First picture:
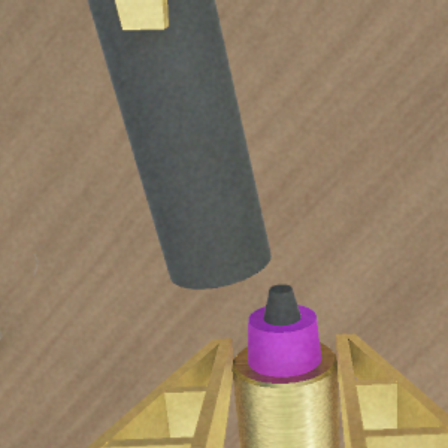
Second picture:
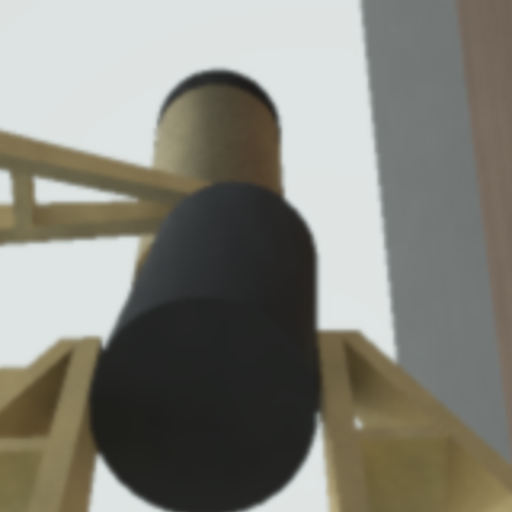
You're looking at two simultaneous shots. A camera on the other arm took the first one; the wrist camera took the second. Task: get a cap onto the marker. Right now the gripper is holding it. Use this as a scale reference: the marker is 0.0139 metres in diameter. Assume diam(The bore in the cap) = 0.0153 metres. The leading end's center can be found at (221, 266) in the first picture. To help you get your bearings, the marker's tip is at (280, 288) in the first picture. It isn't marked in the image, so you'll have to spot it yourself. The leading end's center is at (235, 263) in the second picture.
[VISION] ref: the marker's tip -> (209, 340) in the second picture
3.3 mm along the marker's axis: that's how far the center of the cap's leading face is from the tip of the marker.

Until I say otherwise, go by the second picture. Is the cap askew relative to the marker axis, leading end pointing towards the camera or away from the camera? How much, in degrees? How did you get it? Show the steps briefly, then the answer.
Leading end at (235, 263)
50 mm back along its center line: (207, 389)
If it were straight, that would be at (232, 467)
The difference has a component of 74.7 px towards the camera
At about 10.61 px/mm, that's 74.7 / 10.61 = 7.0 mm
Its rear end leans asin(7.0 / 50) = 8° that way, so its leading end points away from the camera
So: Away, 8°
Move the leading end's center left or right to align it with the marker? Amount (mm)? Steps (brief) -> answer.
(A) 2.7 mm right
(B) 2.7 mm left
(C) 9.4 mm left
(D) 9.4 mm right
Leading end at (235, 263), marker at (209, 340)
Gap along the axis ≈ 3.3 mm
Pushed straight on, it lands at (235, 253)
Its miss has a component of 23.6 px right
Scale that way ≈ 8.68 px/mm
Offset = 23.6 / 8.68 = 2.7 mm
So: B
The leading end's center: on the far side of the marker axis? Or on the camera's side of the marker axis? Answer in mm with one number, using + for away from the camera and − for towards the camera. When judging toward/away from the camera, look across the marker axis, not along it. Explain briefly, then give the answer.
The second picture: leading end at (235, 263), marker at (209, 340)
The first picture: leading end at (221, 266), marker at (280, 288)
Let g be the gap along the axis, d the offset away from the second picture's camera, and s the offset to the right in the second picture
s ≈ 2.7 mm
In the second picture it looks -8.8 mm out along the axis: 0.39 g + 0.92 d - 0.02 s = -8.8
In the first picture it looks 4.5 mm out along the axis: 0.92 g - 0.04 d + 0.39 s = 4.5
Solving: g = 3.3 mm, d = -10.9 mm
So: -10.9
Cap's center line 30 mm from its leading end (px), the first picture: (177, 97)
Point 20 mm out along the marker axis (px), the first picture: (274, 178)
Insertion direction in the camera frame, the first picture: [0.03, 0.87, 0.49]
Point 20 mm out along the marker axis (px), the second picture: (205, 414)
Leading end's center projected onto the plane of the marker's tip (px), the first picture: (222, 283)
